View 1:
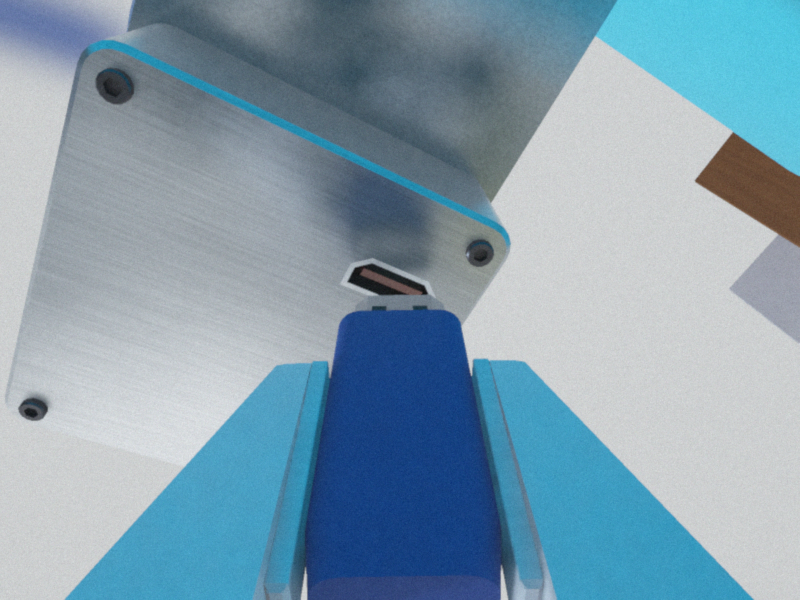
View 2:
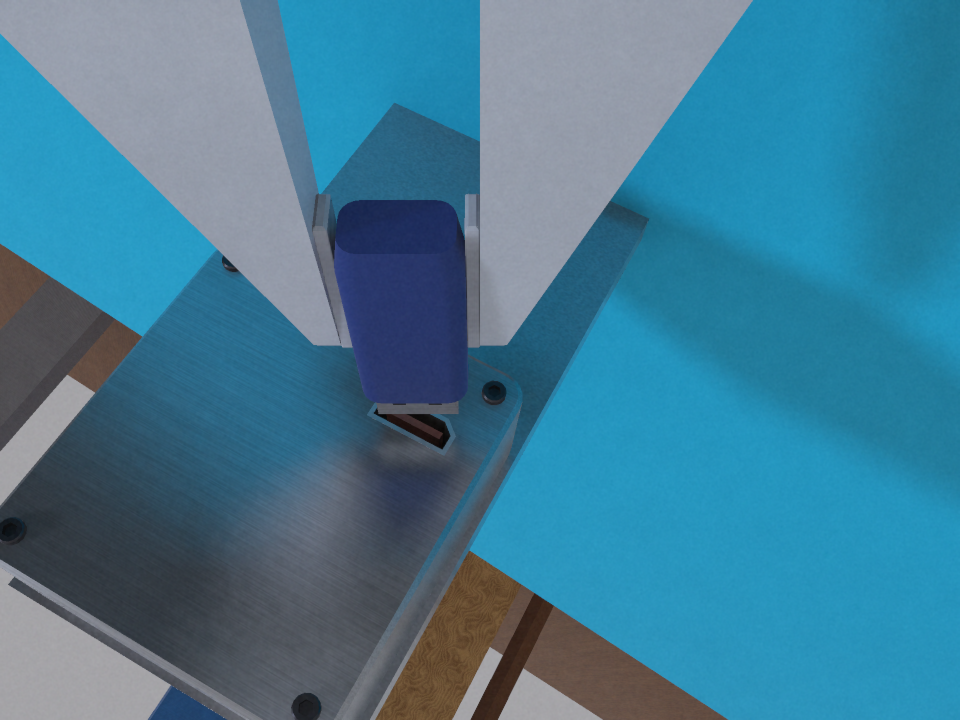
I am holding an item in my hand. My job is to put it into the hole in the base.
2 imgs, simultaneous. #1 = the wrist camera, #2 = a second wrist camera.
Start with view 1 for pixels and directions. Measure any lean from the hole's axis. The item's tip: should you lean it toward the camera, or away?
toward

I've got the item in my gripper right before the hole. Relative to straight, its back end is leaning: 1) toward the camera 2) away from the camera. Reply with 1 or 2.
1

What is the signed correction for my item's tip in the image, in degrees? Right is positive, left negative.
-3°

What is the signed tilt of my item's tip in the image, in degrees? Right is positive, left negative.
3°

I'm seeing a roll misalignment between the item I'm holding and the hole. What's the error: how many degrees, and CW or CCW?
28° CCW

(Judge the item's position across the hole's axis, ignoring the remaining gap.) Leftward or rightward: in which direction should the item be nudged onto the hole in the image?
Leftward

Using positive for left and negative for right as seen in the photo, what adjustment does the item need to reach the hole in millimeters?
+0.8 mm

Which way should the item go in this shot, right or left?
It should go left.
